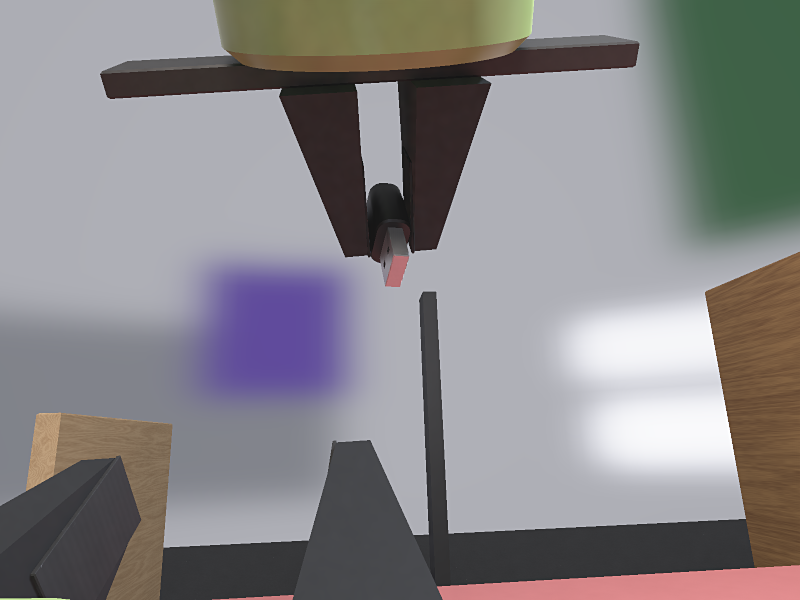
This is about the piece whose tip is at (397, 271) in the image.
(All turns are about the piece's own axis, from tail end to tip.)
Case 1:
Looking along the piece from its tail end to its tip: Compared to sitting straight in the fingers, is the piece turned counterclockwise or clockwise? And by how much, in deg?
counterclockwise, 13 deg
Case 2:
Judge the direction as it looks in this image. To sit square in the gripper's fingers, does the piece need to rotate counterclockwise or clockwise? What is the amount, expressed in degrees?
counterclockwise, 13 deg
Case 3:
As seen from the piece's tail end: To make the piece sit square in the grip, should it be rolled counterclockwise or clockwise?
clockwise
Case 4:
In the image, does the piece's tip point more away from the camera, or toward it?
toward
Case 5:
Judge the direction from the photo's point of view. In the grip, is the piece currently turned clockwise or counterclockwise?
clockwise
